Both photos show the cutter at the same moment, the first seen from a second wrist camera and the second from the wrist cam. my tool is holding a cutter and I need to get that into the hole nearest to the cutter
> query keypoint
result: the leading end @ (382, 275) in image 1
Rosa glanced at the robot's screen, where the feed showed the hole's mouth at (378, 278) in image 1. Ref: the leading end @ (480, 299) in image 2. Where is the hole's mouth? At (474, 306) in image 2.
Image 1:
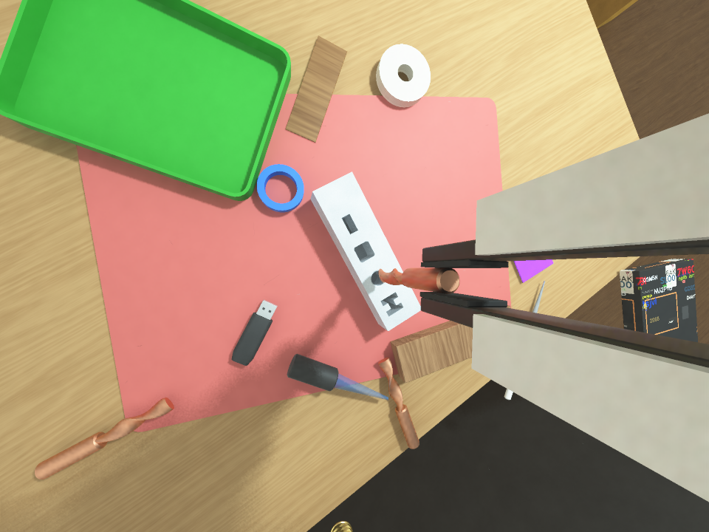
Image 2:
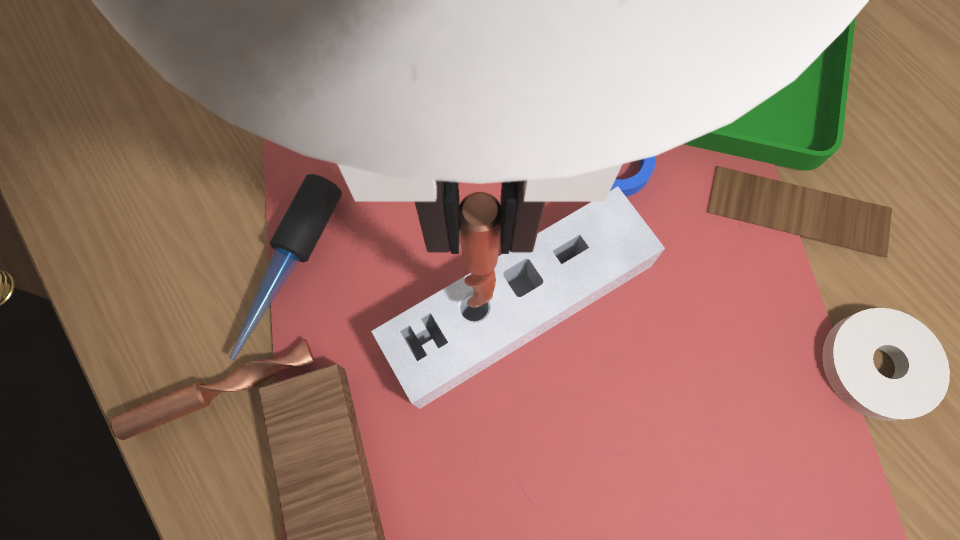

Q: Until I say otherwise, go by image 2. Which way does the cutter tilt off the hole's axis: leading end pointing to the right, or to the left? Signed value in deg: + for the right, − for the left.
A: -2
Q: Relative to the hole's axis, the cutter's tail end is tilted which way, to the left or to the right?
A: Right
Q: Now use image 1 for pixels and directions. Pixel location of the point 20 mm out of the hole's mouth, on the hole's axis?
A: (387, 280)
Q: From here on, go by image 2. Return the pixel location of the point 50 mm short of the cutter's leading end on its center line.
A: (480, 257)
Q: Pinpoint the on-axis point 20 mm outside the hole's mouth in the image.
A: (471, 293)
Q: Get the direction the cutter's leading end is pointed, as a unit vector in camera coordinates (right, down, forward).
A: [0.00, 0.31, 0.95]
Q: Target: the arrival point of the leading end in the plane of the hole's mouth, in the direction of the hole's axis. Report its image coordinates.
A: (480, 305)
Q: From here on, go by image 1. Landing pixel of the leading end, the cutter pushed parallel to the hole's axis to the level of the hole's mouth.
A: (378, 274)
